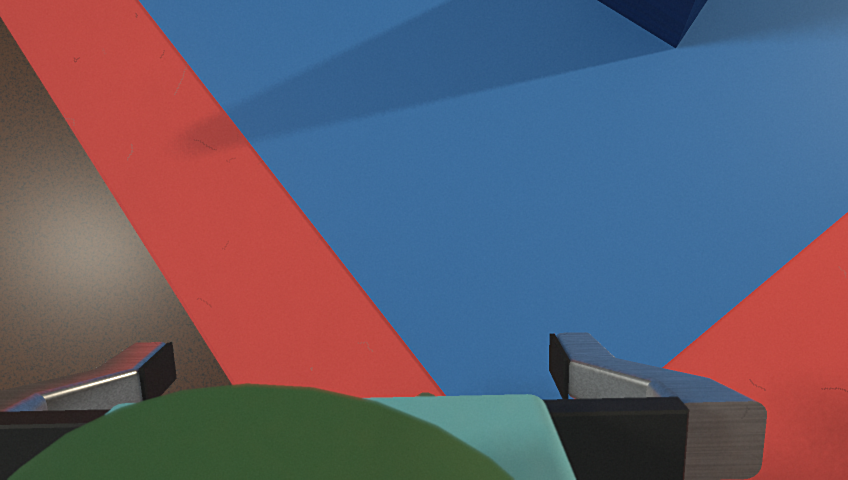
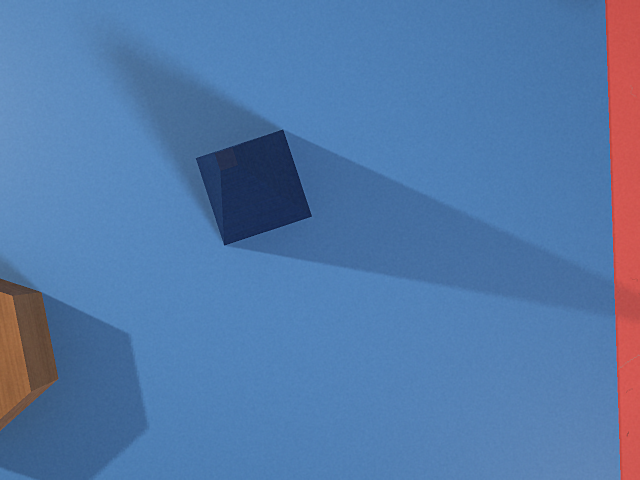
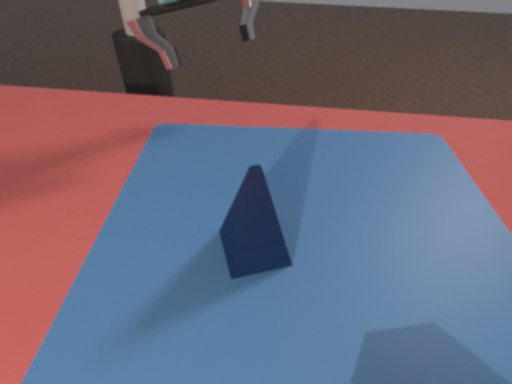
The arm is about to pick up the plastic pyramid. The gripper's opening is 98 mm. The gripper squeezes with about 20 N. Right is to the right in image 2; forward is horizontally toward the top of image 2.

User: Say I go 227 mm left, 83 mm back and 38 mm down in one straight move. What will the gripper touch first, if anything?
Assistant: Nothing
